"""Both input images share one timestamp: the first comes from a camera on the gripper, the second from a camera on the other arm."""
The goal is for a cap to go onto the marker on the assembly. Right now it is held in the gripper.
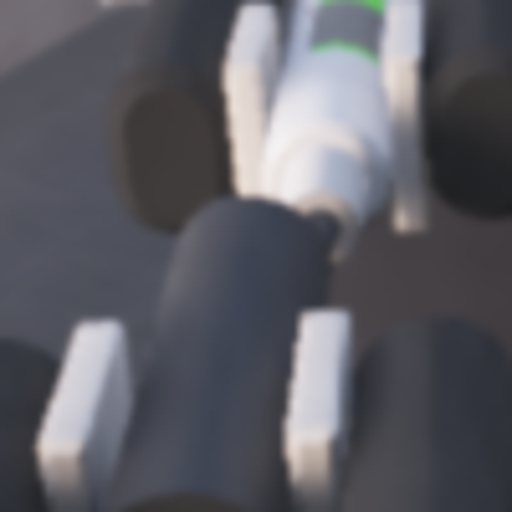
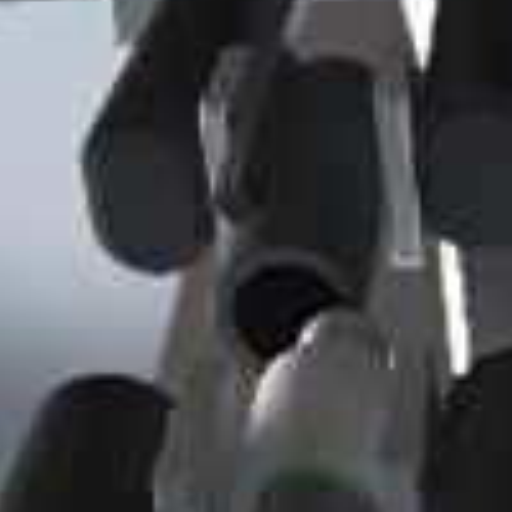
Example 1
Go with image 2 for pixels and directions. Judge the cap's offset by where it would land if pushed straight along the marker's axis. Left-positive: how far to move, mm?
-3.9 mm

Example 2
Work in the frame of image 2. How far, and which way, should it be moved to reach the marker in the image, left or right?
3.9 mm right

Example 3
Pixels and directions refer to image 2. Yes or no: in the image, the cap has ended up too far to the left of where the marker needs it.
Yes

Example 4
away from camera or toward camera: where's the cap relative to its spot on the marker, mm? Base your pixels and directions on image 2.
away from camera, 1.1 mm

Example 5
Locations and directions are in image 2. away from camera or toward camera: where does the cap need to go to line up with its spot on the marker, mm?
toward camera, 1.1 mm
